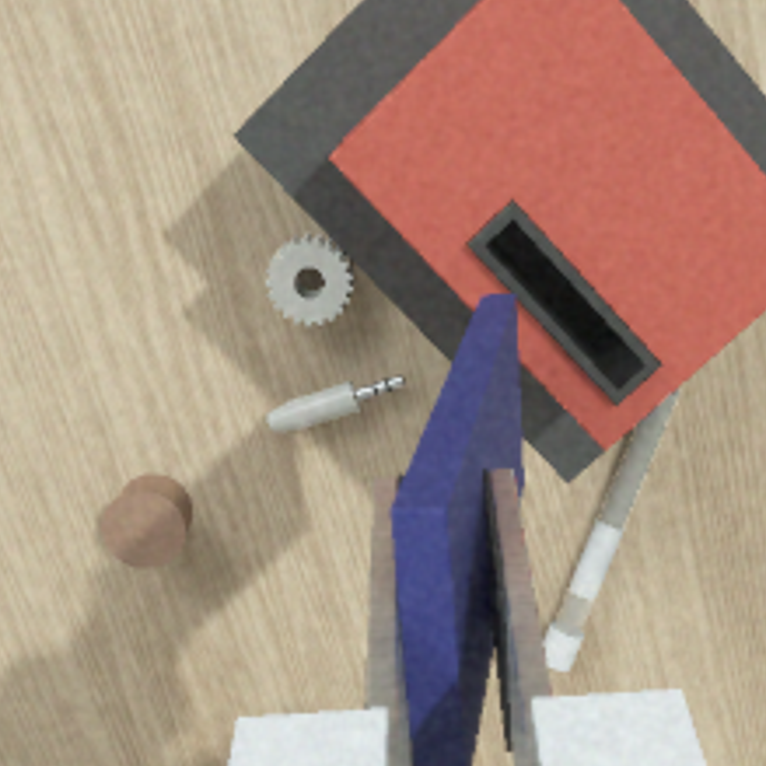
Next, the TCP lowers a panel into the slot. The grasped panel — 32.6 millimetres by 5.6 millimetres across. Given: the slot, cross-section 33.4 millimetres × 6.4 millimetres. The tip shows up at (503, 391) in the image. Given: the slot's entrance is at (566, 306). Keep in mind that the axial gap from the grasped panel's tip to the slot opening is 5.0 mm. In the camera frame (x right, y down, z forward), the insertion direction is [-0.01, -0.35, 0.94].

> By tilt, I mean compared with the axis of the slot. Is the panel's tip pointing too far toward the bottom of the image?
No
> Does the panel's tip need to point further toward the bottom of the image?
Yes
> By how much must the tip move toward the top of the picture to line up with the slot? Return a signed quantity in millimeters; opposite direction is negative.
+13.1
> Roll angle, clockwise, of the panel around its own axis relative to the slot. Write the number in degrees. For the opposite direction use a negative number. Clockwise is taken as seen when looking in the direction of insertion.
+40
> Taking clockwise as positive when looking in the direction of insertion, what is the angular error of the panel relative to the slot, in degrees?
40°
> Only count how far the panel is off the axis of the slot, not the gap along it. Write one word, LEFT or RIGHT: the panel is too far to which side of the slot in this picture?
LEFT
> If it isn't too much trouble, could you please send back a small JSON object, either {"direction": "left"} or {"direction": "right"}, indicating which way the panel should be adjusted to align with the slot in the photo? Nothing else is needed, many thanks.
{"direction": "right"}
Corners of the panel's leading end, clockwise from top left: (481, 294), (516, 293), (524, 483), (491, 484)
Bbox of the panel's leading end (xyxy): [481, 293, 524, 484]
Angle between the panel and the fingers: 10°
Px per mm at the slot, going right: 6.0
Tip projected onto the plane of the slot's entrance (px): (501, 384)
